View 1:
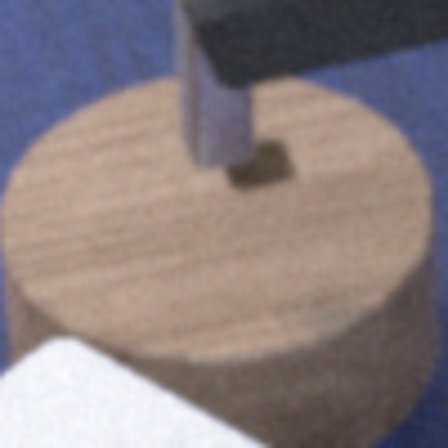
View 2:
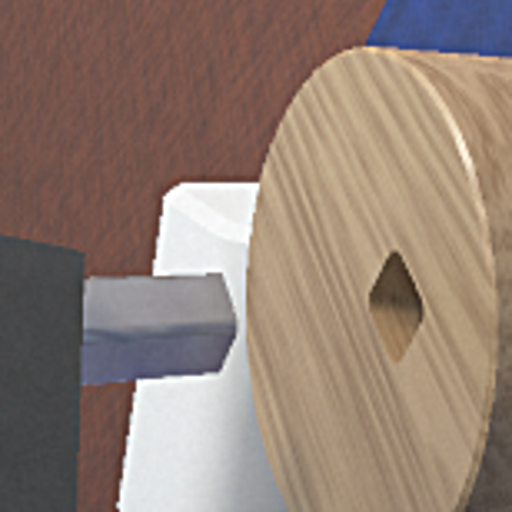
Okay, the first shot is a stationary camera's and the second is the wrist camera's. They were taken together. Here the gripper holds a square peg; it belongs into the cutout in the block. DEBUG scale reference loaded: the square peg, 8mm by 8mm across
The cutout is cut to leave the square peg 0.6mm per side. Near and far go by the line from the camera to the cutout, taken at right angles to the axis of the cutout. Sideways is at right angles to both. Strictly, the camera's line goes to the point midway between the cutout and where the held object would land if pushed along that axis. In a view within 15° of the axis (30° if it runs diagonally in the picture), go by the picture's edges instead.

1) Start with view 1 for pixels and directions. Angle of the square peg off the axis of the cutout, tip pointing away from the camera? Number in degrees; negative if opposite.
2

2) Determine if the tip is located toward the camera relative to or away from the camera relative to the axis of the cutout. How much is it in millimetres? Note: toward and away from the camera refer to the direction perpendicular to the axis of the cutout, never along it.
13 mm toward

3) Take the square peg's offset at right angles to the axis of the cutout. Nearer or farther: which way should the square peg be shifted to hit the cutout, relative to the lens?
Farther

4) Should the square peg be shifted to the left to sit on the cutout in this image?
No
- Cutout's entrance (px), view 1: (258, 164)
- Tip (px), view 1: (218, 146)
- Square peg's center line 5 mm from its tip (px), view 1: (217, 116)
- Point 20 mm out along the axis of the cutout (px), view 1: (252, 45)
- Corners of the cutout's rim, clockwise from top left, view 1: (214, 150), (281, 135), (302, 178), (234, 194)
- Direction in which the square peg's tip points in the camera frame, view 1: [-0.04, 0.76, 0.64]
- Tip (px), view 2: (219, 322)
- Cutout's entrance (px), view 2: (395, 306)
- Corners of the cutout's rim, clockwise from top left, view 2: (395, 242), (427, 311), (394, 372), (364, 301)
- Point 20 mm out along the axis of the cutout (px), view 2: (228, 312)
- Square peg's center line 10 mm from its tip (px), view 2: (133, 327)
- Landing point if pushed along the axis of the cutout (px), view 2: (333, 317)
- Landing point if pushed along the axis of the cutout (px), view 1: (223, 233)
